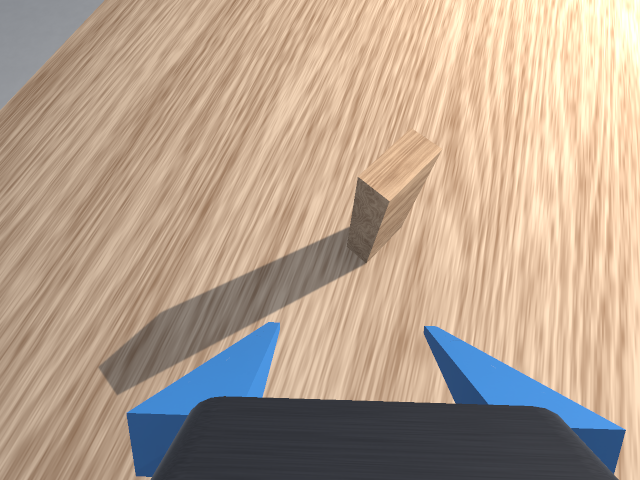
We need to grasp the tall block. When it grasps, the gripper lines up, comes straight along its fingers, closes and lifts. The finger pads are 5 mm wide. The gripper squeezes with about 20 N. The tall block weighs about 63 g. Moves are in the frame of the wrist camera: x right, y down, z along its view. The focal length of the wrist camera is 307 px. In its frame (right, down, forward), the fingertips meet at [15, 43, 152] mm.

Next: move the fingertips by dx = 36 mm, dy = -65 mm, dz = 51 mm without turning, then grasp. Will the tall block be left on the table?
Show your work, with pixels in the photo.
Open fingertips: [343, 206] and [451, 208]
Their height above the table: 64 mm
Way in: clear.
The fingers overlap it by 34 mm from their tips.
Width at the pads: 33 mm
Once gripped, the pads press on it about 5° from head-on.
Weight: about 63 g
Center of mass: [384, 208]
The pads can hold that.
Answer: No.
